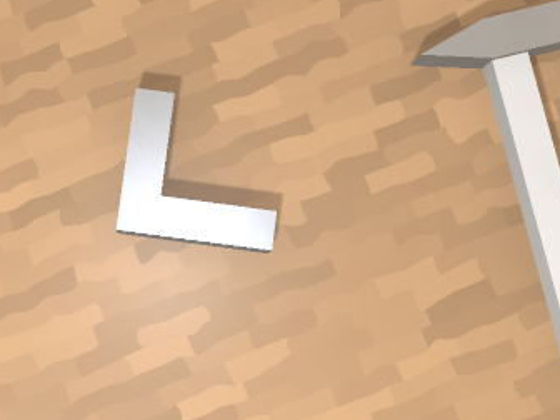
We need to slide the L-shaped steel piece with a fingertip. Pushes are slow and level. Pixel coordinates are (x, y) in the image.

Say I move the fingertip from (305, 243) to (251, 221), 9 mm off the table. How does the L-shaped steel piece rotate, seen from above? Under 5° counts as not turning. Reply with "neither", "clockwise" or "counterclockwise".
neither
